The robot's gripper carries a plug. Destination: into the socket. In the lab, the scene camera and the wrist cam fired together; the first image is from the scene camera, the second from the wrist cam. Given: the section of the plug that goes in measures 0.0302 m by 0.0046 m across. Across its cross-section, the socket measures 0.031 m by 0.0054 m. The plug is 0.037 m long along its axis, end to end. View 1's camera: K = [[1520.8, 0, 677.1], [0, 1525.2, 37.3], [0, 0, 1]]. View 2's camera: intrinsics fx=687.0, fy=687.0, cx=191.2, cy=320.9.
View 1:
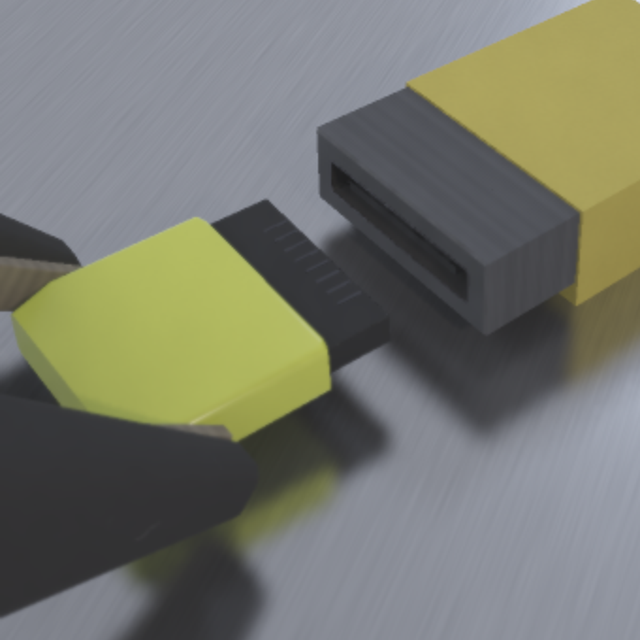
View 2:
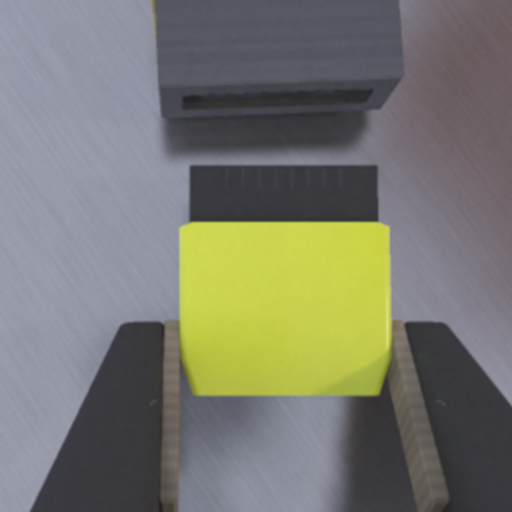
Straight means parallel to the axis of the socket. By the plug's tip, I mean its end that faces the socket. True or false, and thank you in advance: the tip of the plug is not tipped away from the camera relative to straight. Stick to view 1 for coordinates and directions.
True
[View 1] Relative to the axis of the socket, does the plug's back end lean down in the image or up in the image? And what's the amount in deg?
Up, 0.8°
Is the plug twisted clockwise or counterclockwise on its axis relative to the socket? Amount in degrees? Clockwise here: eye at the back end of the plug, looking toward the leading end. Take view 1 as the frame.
Counterclockwise, 0.5°
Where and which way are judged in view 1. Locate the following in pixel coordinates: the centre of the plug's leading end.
(327, 266)
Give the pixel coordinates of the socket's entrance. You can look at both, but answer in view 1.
(396, 229)
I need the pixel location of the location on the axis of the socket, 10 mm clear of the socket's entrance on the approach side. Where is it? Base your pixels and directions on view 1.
(337, 259)
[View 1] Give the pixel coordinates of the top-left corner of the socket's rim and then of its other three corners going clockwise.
(331, 161), (467, 272), (466, 301), (332, 190)
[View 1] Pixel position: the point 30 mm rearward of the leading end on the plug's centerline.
(117, 371)
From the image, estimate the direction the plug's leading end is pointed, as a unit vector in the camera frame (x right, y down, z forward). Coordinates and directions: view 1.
[0.72, -0.34, 0.60]
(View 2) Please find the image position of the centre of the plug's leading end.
(281, 168)
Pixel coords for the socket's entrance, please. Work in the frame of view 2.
(276, 99)
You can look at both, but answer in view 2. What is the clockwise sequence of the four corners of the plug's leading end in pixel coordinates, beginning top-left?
(189, 164), (377, 164), (370, 172), (189, 172)
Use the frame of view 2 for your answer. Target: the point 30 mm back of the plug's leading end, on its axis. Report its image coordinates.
(283, 352)
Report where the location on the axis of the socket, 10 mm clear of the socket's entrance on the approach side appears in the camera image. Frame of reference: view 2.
(279, 158)
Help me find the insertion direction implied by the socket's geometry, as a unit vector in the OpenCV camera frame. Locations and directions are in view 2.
[-0.04, -0.99, 0.10]
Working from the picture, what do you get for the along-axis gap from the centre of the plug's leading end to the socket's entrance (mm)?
12 mm
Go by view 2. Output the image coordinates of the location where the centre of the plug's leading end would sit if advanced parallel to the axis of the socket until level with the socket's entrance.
(277, 99)
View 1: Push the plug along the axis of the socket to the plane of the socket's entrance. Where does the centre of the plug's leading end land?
(397, 230)
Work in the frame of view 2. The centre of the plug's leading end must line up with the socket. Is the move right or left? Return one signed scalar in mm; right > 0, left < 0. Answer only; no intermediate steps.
0
